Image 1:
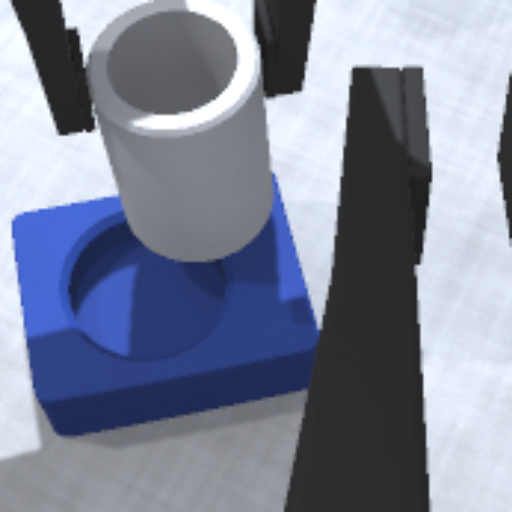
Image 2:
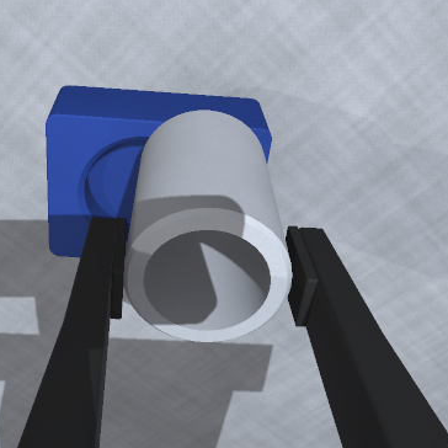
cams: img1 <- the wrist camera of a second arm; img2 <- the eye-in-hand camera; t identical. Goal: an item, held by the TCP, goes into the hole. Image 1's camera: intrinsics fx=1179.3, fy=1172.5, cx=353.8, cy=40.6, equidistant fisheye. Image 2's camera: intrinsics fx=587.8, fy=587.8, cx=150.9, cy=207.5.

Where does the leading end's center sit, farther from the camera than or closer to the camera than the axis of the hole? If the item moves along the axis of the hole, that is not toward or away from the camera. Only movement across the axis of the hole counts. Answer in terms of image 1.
Farther

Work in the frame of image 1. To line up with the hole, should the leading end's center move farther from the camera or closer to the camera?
Closer

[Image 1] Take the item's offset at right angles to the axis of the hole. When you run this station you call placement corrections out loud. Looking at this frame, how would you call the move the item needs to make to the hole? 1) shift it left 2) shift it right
1

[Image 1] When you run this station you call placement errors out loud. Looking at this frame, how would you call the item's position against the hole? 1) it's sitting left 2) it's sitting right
2

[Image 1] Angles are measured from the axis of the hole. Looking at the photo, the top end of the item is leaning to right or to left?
left

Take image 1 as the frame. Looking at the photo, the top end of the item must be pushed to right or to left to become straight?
right
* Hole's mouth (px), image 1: (145, 281)
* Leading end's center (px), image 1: (198, 195)
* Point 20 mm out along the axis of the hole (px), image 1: (137, 243)
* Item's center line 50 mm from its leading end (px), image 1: (175, 77)
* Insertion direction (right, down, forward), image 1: [-0.04, 0.63, 0.78]
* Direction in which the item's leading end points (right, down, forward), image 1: [-0.01, 0.62, 0.78]
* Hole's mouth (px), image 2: (143, 197)
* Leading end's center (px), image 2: (202, 168)
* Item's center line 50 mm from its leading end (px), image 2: (206, 266)
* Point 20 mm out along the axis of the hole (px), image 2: (141, 230)
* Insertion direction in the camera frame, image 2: [0.02, -0.52, 0.85]
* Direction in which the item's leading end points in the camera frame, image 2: [0.06, -0.51, 0.86]
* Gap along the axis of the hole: 9 mm
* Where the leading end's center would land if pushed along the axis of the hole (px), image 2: (200, 155)
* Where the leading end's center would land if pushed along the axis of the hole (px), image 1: (200, 213)

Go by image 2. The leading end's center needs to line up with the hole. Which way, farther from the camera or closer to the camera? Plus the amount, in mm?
Farther, 15 mm
